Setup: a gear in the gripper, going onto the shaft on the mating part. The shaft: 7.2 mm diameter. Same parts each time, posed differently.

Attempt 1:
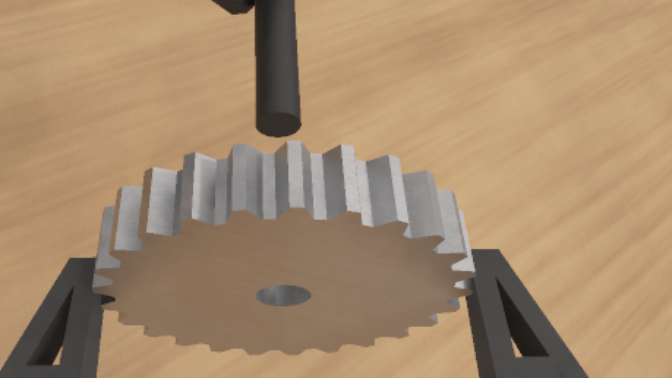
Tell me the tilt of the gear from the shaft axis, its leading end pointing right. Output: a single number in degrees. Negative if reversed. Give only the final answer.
0.0
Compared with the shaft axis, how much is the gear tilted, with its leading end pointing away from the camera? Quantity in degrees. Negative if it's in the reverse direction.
0.0
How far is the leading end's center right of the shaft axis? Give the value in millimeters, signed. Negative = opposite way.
0.0
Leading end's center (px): [281, 236]
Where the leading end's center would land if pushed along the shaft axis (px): [278, 125]
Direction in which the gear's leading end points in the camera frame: [-0.01, -0.75, 0.66]

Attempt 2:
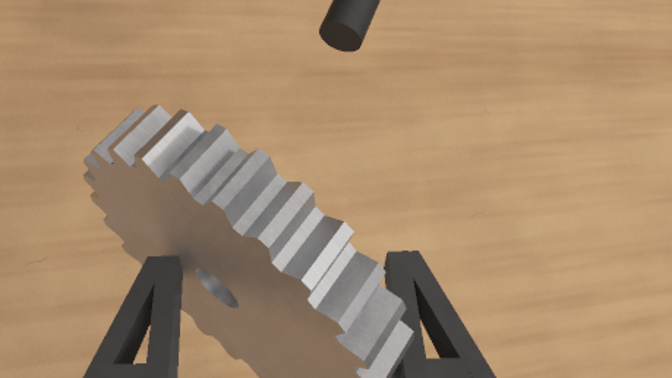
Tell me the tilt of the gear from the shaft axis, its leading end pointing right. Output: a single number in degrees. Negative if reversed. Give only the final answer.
14.4
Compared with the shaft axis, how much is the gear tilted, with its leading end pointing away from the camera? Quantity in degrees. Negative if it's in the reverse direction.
1.4
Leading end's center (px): [254, 241]
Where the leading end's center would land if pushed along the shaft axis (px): [337, 55]
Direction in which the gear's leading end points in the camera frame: [0.61, -0.59, 0.53]

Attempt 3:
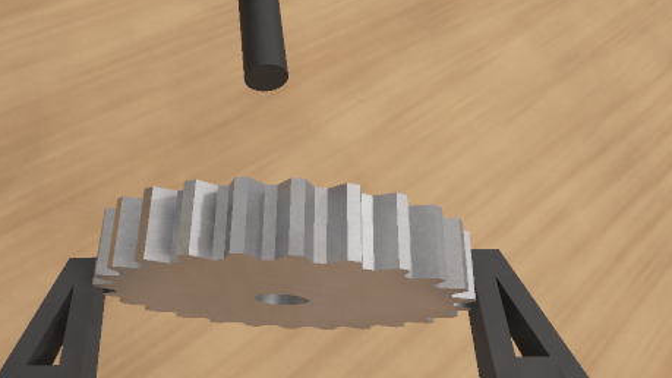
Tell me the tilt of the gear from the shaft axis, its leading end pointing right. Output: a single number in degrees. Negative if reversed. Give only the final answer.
8.0
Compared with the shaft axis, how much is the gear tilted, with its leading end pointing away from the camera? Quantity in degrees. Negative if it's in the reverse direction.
-10.3
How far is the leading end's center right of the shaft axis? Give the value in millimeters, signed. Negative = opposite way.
0.2
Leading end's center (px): [283, 236]
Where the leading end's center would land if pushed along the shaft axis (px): [268, 84]
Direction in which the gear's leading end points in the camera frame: [0.05, -0.86, 0.51]
